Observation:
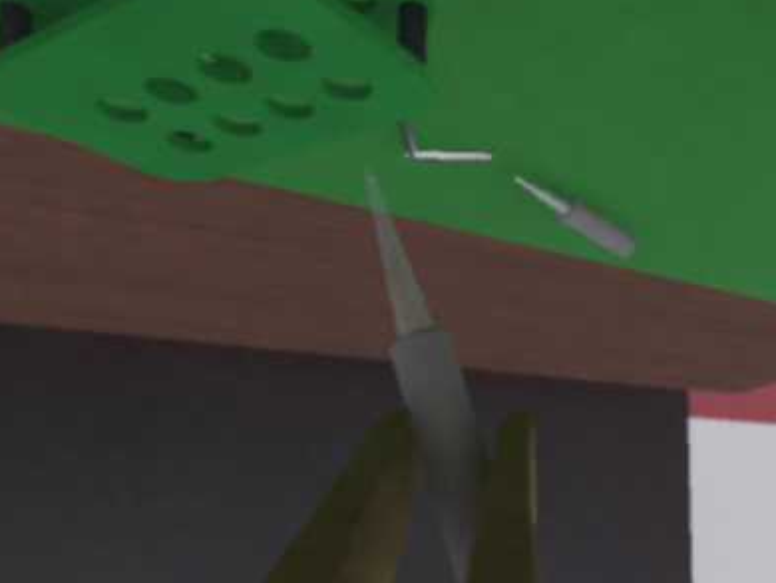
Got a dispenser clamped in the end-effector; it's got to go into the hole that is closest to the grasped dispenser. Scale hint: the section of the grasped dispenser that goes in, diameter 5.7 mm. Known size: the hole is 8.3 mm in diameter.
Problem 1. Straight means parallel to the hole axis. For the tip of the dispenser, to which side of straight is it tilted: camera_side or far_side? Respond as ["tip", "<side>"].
["tip", "far_side"]
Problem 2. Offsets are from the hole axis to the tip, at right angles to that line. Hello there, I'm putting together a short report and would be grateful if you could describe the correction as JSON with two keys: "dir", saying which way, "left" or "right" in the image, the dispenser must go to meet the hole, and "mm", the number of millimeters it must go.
{"dir": "left", "mm": 4}
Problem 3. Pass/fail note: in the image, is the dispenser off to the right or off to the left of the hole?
Off to the right
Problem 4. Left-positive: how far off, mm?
-4 mm
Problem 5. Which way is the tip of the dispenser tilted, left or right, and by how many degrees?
Left, 17 degrees
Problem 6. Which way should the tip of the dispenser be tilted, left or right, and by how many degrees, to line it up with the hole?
Right, 17 degrees
